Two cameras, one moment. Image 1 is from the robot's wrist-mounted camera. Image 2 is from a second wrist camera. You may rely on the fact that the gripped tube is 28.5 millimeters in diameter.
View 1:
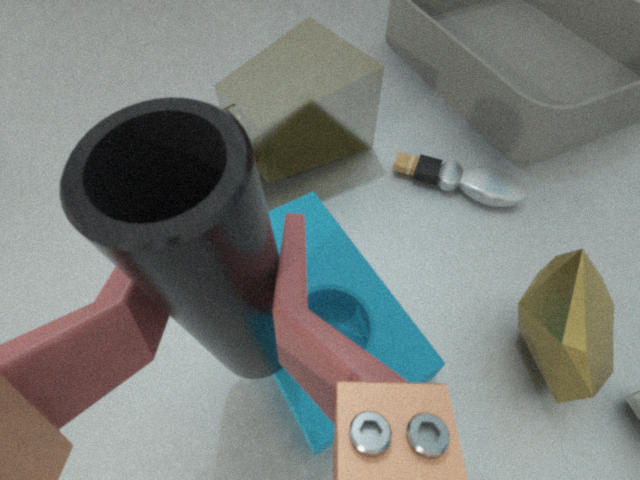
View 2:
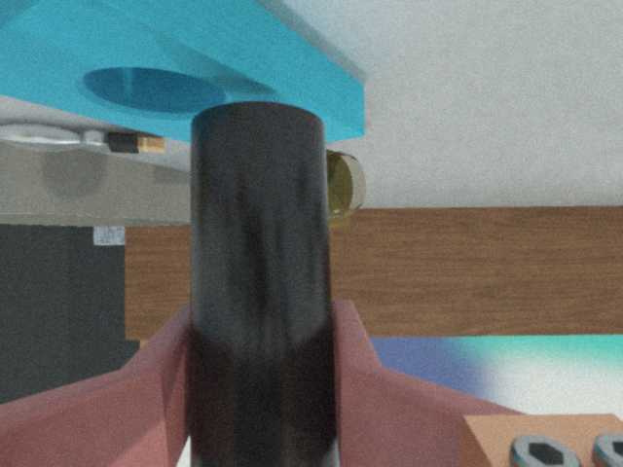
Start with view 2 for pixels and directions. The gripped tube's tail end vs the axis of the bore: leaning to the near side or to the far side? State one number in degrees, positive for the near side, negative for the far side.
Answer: 6

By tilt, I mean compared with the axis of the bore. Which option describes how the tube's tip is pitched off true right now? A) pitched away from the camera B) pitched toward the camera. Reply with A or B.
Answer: A

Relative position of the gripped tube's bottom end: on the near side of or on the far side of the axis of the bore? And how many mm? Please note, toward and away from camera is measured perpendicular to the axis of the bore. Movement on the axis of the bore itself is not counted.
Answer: 15 mm to the near side

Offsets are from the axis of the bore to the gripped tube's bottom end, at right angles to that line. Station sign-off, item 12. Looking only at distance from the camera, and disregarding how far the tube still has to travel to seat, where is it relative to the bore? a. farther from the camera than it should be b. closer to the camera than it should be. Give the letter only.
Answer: b
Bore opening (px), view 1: (329, 324)
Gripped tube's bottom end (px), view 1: (257, 336)
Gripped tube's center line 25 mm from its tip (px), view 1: (243, 313)
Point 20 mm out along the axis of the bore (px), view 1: (330, 301)
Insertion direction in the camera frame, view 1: [0.00, 0.56, 0.83]
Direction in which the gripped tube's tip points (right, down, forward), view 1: [0.02, 0.48, 0.88]
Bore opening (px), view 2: (158, 98)
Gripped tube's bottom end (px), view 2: (259, 130)
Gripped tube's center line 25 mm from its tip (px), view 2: (261, 245)
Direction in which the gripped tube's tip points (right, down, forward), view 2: [-0.03, -0.99, 0.12]
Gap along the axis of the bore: 11 mm
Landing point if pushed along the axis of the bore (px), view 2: (258, 81)
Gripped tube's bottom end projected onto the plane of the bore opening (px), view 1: (260, 347)

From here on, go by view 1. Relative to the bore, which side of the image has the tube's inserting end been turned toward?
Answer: Right

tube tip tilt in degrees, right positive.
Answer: 2
